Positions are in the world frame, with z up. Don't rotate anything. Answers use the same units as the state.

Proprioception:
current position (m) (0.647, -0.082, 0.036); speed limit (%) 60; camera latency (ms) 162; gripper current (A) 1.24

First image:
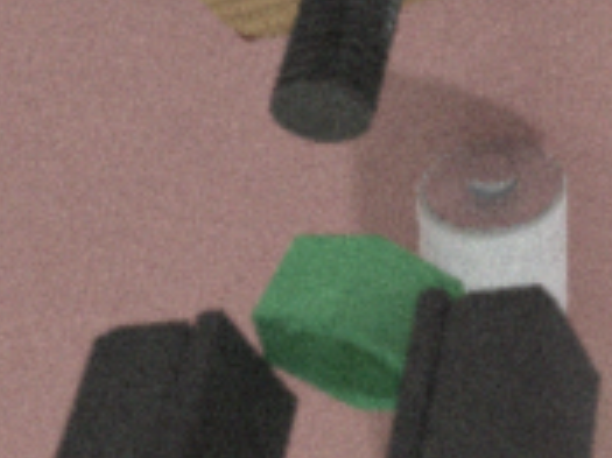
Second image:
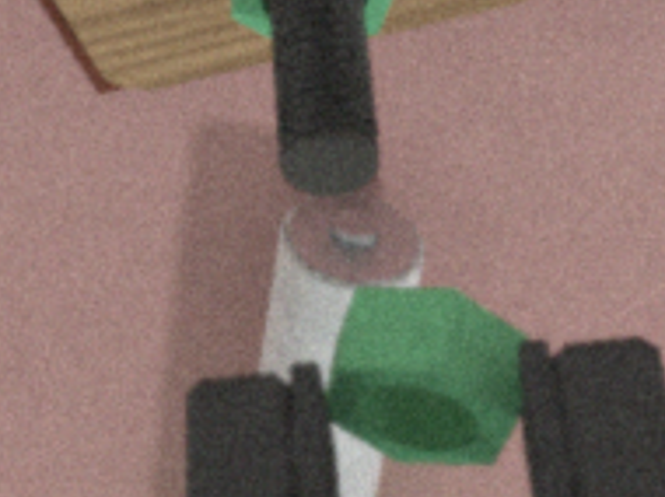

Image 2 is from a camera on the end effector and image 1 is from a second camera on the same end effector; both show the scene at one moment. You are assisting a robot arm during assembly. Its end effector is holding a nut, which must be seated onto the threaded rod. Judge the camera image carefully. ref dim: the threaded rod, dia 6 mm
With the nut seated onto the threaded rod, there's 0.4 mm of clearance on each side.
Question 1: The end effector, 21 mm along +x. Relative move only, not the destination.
(0.021, 0.000, 0.000)
